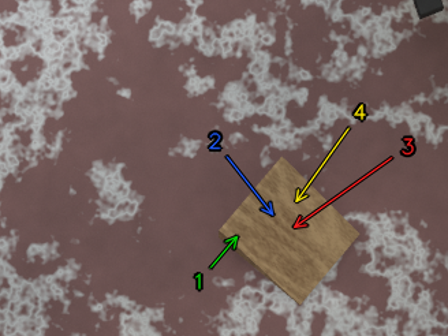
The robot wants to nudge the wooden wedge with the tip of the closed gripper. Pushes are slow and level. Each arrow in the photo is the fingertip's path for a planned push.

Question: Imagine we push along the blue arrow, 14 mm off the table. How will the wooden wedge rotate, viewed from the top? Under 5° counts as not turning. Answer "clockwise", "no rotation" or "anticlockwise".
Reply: no rotation
